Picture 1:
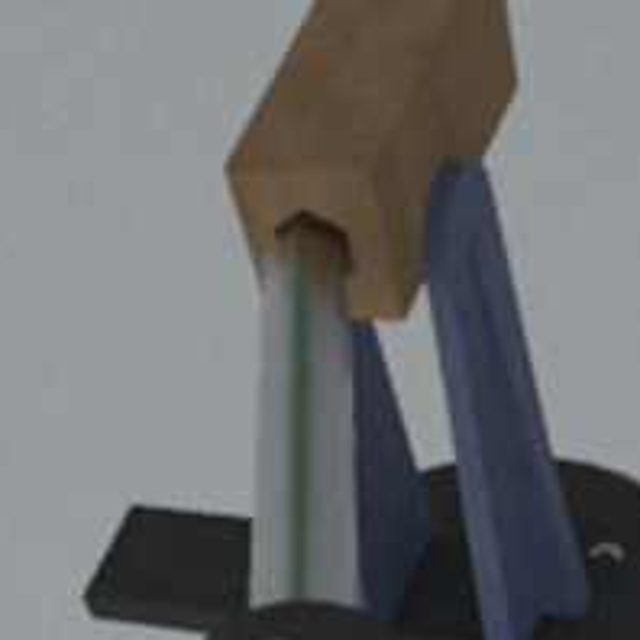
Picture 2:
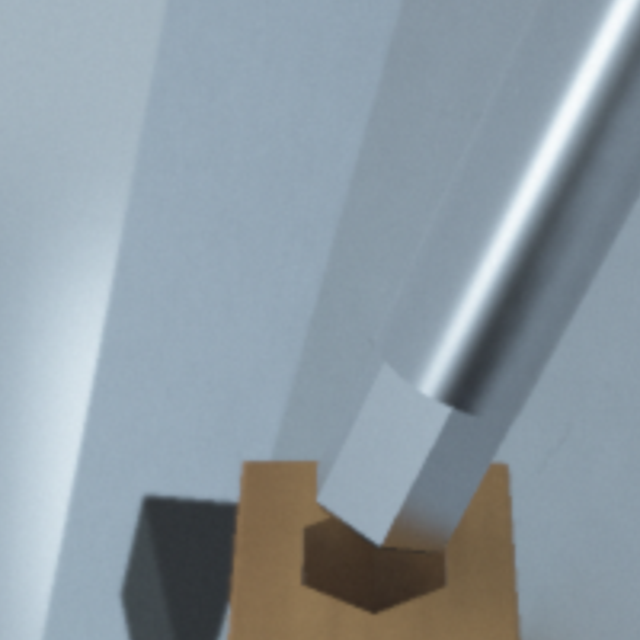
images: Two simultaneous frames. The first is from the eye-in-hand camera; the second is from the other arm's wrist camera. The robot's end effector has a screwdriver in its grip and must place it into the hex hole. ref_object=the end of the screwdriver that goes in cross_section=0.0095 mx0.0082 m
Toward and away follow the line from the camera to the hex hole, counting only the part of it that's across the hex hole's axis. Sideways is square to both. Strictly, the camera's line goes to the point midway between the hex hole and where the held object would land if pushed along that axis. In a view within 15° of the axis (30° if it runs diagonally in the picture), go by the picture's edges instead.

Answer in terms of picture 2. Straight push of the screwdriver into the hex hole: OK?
Not yet. Swing the screwdriver's rear end 25 deg to the left and 14 deg toward the viewer, pivoting on its leading end. Roll it 2 deg anticlockwise, as seen from its rear end. Then slide it straight in.
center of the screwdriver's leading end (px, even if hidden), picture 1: (304, 268)
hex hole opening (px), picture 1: (314, 249)
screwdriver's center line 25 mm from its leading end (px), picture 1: (304, 379)
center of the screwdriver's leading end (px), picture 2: (375, 516)
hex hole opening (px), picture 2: (374, 556)
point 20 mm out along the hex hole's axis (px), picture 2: (376, 275)
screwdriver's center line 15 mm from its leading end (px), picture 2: (488, 297)
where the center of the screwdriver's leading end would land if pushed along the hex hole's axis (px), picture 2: (374, 555)
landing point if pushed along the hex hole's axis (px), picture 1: (314, 248)
